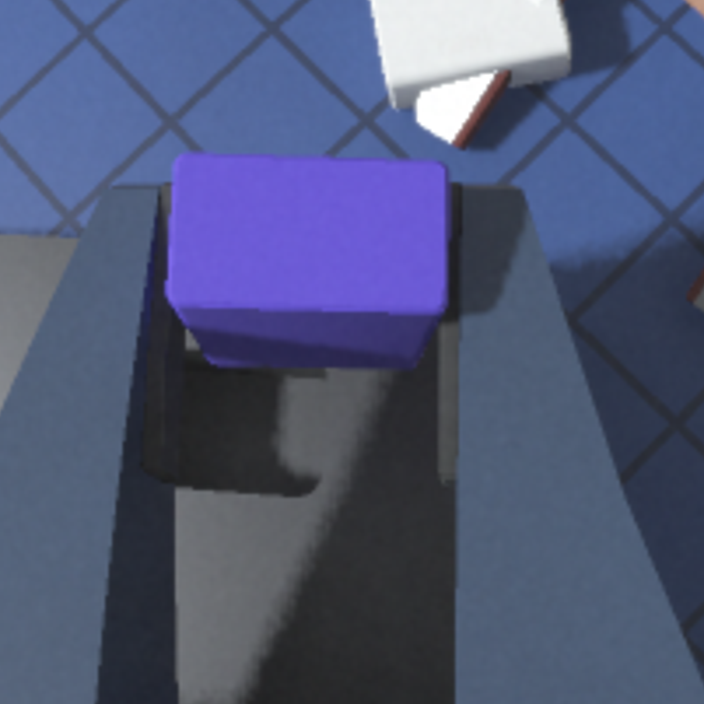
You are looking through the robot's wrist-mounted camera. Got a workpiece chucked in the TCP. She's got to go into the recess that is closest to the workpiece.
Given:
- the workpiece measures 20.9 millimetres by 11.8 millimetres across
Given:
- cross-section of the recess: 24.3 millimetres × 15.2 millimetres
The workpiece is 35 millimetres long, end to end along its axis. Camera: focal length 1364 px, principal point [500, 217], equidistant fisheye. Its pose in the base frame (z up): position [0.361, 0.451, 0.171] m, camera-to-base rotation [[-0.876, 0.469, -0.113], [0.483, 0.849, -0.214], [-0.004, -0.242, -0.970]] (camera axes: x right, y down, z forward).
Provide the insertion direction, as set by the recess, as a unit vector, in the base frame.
[0.00, 0.00, -1.00]
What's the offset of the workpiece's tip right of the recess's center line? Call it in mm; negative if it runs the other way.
12
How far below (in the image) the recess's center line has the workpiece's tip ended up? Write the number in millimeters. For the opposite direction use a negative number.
-10
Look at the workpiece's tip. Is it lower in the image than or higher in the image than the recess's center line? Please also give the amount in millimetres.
higher, 10 mm
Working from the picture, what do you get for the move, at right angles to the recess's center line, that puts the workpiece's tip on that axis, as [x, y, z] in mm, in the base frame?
[15.6, 3.0, 0.0]
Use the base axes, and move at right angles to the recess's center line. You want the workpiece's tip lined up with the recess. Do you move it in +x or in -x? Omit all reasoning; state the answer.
+x
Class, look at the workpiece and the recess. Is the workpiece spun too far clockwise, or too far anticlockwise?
anticlockwise
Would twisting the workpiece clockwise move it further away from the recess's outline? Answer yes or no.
No
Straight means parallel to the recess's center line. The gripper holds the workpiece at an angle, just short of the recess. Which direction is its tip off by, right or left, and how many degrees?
Left, 7 degrees
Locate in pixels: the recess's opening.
[213, 420]
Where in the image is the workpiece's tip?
[313, 309]
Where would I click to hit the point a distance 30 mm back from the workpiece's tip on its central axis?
[310, 245]
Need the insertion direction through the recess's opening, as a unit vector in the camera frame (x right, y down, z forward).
[0.00, 0.24, 0.97]
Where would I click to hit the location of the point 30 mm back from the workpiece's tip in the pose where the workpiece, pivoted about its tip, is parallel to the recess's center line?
[260, 241]
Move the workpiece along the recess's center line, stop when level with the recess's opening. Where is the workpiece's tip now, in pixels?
[327, 327]
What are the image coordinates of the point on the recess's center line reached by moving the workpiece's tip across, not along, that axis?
[189, 409]
